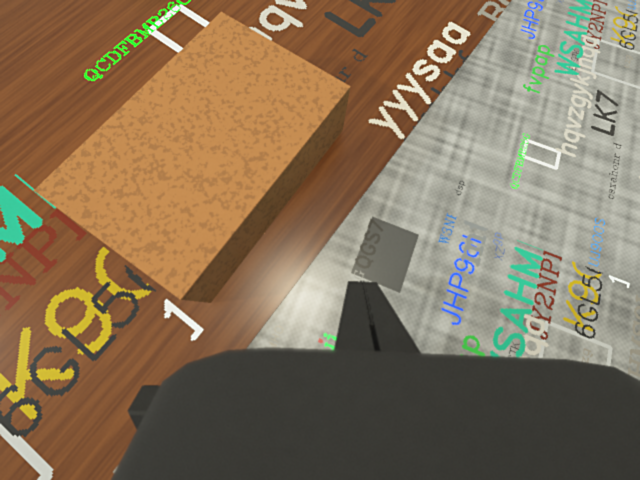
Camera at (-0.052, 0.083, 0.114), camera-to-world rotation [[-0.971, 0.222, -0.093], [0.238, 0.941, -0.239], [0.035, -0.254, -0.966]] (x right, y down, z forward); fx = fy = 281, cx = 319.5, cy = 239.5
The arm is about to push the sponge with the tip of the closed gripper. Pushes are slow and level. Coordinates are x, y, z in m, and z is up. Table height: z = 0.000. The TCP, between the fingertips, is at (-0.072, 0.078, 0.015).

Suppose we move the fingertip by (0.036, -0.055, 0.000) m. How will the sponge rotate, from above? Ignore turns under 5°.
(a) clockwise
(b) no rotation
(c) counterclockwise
b
